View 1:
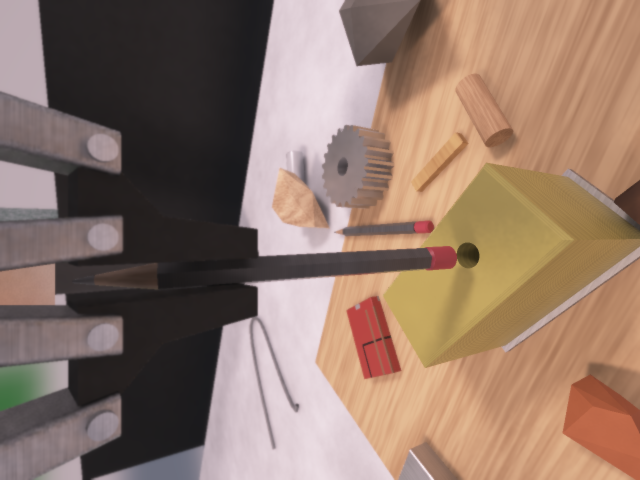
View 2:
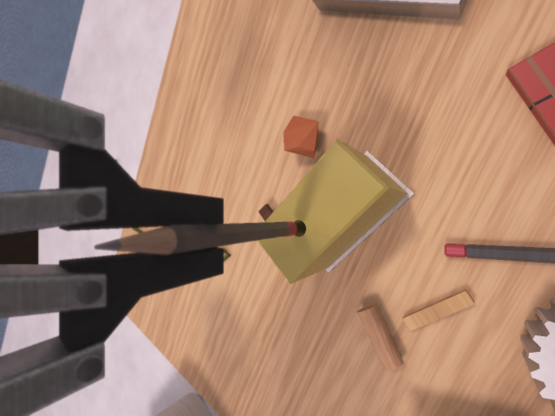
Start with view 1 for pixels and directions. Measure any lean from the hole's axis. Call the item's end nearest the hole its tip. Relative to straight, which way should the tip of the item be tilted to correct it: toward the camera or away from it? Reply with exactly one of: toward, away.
away
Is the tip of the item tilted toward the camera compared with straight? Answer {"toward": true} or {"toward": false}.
{"toward": true}
